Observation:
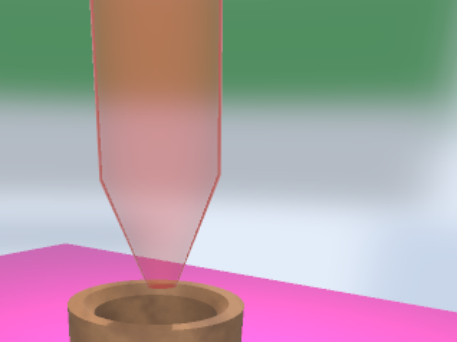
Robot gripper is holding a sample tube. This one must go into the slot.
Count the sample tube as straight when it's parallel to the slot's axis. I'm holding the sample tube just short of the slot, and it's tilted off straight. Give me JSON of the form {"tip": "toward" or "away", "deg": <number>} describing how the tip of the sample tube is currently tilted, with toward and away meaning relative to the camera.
{"tip": "toward", "deg": 6}
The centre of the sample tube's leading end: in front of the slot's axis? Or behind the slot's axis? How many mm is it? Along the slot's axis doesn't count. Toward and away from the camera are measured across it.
behind, 1.5 mm
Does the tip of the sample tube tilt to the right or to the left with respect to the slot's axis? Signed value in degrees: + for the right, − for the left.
2
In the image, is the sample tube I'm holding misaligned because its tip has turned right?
Yes
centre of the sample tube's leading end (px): (162, 286)
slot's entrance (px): (155, 300)
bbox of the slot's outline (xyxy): [93, 285, 217, 320]
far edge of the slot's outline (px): (155, 285)
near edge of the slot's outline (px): (154, 320)
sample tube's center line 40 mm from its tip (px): (156, 39)
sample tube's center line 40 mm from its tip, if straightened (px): (166, 32)
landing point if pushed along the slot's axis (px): (161, 298)
